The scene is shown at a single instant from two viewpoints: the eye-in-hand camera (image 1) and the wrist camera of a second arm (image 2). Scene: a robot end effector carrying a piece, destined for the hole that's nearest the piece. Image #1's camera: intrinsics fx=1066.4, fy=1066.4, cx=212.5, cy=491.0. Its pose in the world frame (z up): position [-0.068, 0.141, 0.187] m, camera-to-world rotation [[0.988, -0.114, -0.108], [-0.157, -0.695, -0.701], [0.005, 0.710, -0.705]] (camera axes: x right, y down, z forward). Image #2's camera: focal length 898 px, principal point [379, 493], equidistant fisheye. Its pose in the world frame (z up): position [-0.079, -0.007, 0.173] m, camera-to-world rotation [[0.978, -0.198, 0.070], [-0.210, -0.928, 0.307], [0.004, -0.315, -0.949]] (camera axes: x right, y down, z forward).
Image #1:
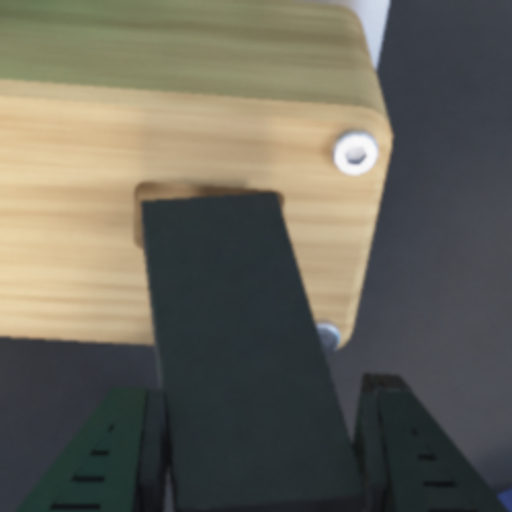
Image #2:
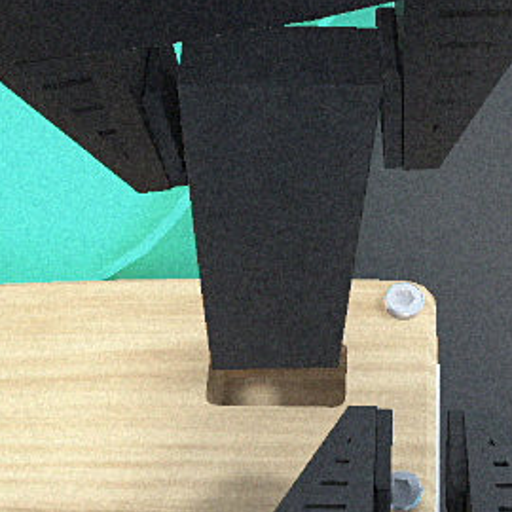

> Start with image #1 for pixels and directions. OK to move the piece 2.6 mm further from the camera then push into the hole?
No. Tilt the piece's tail end 6 degrees to the left, pivoting on its tip. Roll it 5 degrees clockwise, as seen from its tail end. Then make that move, and push it straight in.
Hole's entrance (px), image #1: [207, 220]
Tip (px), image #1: [209, 222]
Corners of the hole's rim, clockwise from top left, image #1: [134, 180], [286, 190], [276, 258], [132, 249]
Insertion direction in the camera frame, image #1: [0.00, -0.71, 0.70]
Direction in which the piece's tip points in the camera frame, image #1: [-0.11, -0.71, 0.70]
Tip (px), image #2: [274, 343]
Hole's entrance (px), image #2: [276, 372]
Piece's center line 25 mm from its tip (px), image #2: [275, 254]
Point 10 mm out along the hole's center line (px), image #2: [269, 343]
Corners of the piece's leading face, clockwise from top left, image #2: [212, 319], [336, 318], [338, 368], [211, 370]
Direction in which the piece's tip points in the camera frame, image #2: [-0.11, 0.32, 0.94]
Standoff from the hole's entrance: 5.0 mm
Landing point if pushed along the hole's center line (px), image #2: [278, 358]
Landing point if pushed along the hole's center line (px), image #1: [209, 205]

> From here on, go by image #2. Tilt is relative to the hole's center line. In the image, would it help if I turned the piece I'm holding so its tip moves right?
Yes

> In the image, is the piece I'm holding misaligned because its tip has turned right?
No
